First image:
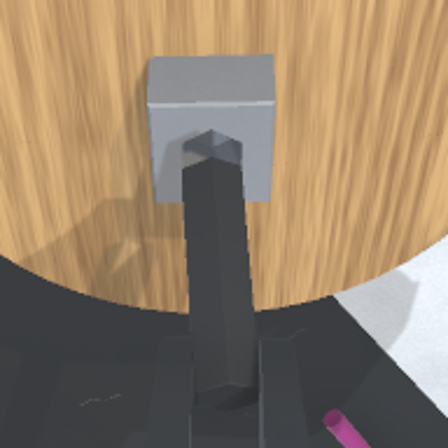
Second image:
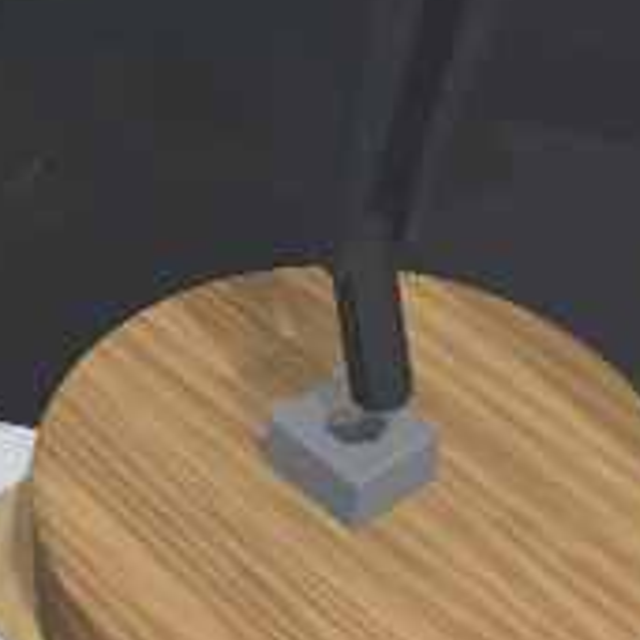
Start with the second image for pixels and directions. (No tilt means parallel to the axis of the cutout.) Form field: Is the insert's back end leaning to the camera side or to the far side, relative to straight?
The back end leans 5° to the far side.
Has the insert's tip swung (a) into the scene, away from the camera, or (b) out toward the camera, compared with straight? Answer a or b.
b
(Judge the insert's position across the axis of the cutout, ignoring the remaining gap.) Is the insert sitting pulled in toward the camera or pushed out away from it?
Pulled in toward the camera, 4 mm.
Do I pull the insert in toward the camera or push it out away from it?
Push it out away from the camera, 4 mm.
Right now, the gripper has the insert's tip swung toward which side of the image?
Right
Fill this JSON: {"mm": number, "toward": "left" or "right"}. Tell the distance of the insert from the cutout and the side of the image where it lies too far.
{"mm": 4, "toward": "right"}
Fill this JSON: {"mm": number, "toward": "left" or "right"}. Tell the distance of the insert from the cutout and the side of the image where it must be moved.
{"mm": 4, "toward": "left"}
